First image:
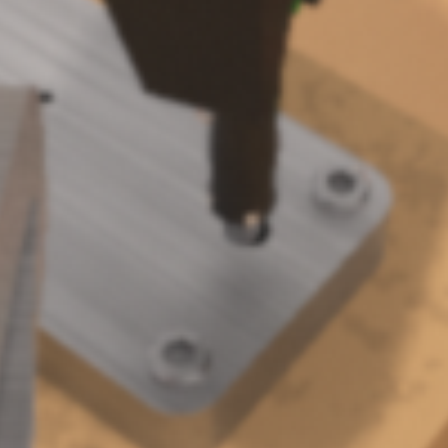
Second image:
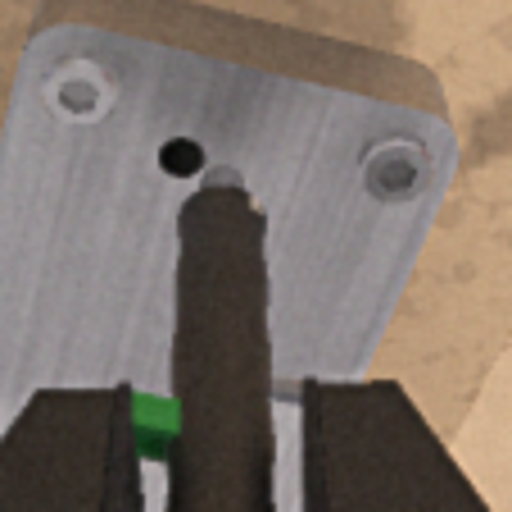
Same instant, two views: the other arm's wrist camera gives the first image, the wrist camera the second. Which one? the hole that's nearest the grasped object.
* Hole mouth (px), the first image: x=251, y=230
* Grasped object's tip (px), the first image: x=241, y=232
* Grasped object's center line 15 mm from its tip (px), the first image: x=243, y=138
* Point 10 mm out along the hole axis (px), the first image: x=254, y=170
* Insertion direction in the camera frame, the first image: [-0.02, 0.75, 0.66]
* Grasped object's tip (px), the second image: x=222, y=182
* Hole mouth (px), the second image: x=181, y=158
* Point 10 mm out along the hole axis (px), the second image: x=177, y=225
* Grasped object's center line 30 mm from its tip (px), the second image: x=220, y=437
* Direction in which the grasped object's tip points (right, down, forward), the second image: [0.00, -0.45, 0.89]
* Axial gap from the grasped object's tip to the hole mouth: 4.0 mm
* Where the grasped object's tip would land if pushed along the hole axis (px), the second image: x=222, y=157
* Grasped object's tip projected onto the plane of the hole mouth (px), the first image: x=240, y=255

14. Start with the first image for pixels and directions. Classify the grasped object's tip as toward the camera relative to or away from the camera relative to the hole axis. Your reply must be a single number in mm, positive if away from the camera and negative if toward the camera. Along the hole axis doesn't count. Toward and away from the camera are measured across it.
-3.3

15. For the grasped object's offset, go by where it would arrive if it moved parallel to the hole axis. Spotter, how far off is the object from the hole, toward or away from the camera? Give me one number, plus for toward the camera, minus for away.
+3.3 mm

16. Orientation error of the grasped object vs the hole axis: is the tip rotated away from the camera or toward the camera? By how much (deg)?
0°
